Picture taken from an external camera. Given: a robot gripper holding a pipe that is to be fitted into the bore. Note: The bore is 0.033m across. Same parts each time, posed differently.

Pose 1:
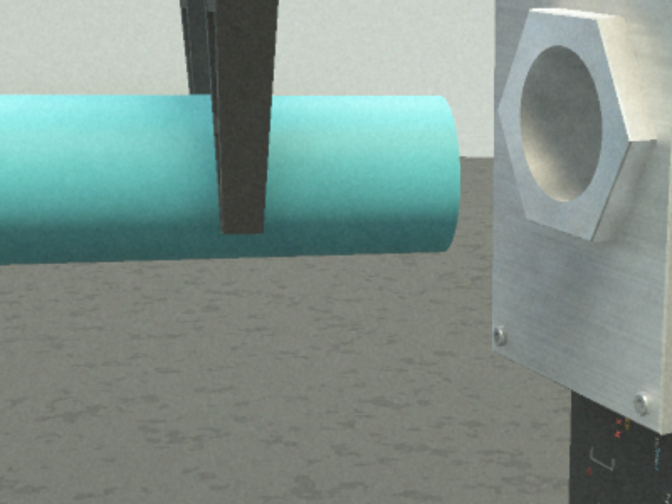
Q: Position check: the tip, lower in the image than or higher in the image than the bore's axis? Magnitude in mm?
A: 8.5 mm lower

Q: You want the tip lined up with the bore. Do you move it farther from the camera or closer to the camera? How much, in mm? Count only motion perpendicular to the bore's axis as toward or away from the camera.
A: 0.8 mm closer

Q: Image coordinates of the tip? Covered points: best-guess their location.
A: (440, 174)

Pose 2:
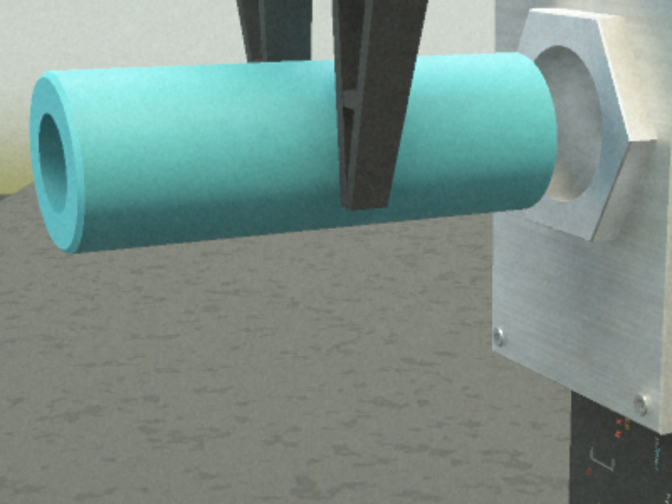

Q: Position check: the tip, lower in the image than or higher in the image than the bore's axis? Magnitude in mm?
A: 0.9 mm lower

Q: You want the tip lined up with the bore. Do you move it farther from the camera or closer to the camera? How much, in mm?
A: 6.5 mm farther

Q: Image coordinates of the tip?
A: (516, 132)

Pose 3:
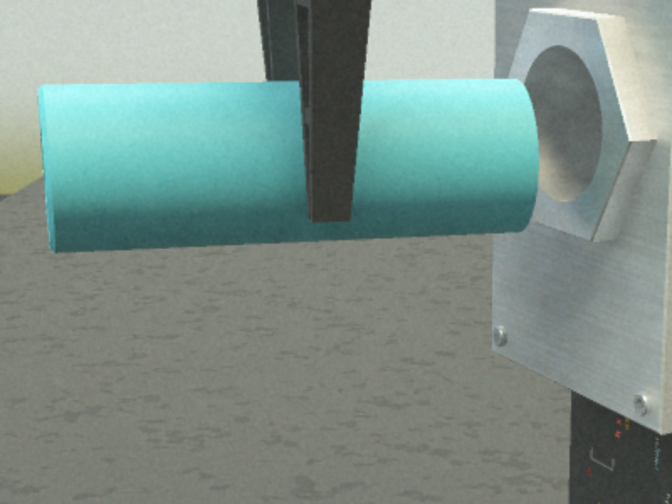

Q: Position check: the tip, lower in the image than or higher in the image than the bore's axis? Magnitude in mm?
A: 5.9 mm lower

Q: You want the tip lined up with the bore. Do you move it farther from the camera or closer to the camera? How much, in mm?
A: 1.7 mm farther

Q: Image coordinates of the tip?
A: (515, 156)

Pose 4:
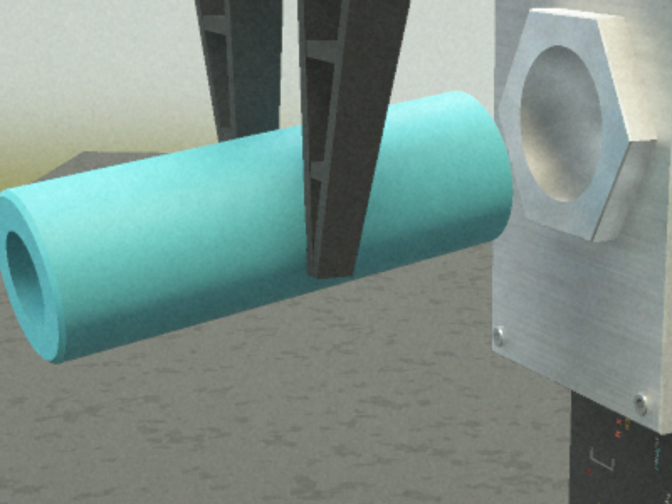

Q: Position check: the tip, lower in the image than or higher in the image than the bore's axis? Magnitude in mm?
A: 7.6 mm lower

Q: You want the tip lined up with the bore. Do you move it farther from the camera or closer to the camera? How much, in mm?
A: 1.4 mm closer

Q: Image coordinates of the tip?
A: (469, 167)

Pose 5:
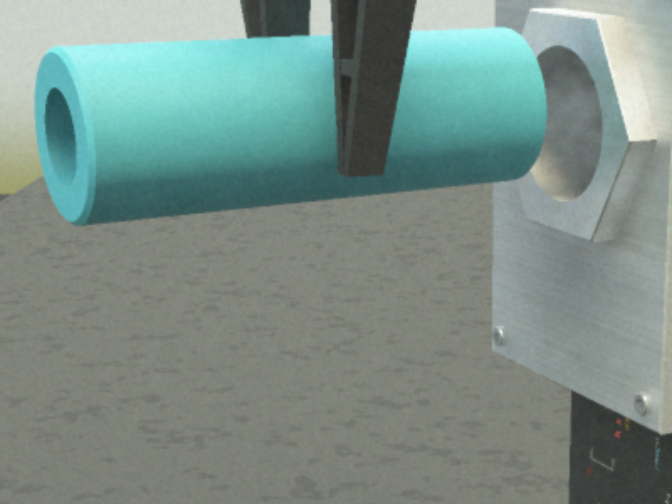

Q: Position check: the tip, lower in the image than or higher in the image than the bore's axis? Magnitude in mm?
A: 4.8 mm higher

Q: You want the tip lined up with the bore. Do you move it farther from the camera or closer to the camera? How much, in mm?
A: 3.4 mm closer

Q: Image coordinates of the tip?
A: (504, 104)

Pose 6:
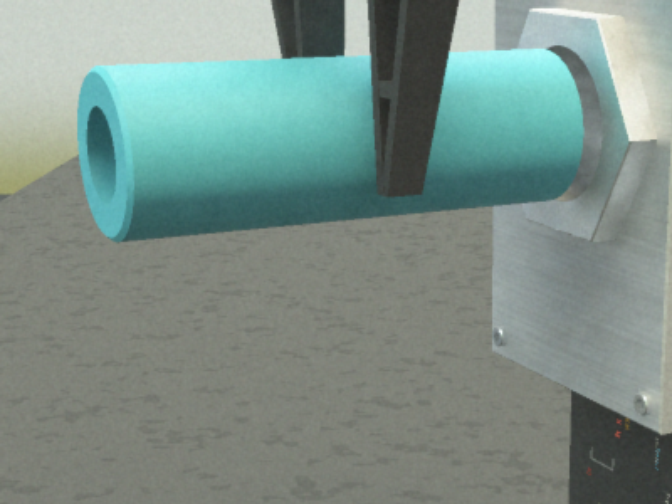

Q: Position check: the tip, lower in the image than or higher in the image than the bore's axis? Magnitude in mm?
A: 0.0 mm

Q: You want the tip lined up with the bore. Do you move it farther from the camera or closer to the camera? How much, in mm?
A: 0.0 mm

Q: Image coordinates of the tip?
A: (542, 125)

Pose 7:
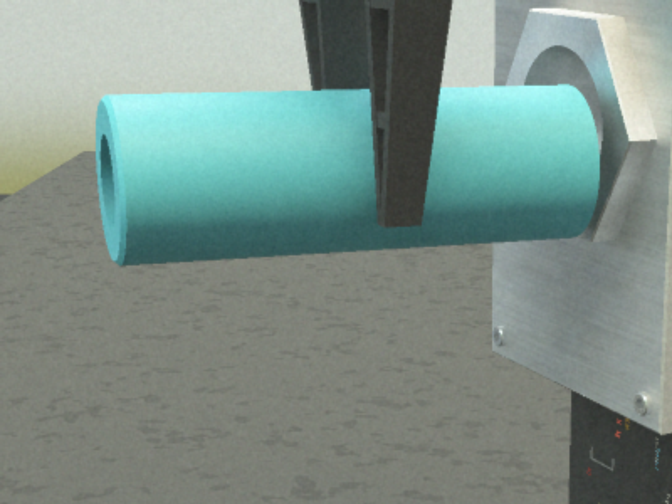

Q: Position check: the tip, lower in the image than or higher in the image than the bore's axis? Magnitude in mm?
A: 8.0 mm lower

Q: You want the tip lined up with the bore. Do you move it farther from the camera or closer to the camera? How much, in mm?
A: 6.4 mm farther

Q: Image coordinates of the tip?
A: (567, 162)

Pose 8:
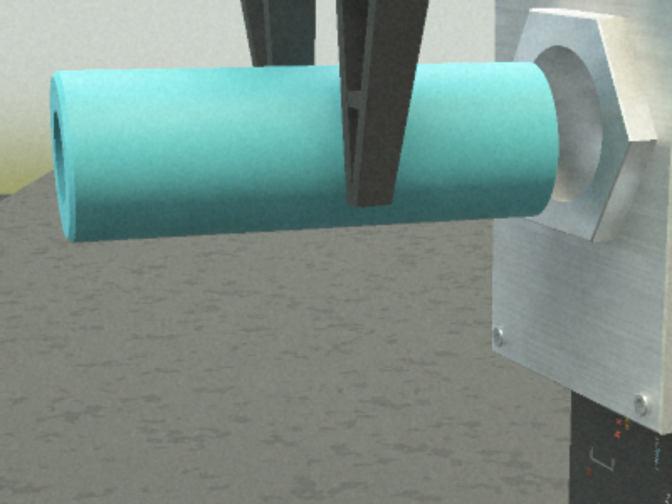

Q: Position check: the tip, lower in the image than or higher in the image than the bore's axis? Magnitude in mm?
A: 2.8 mm lower

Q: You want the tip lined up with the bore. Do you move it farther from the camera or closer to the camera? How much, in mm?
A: 4.0 mm farther

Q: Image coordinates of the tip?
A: (529, 139)
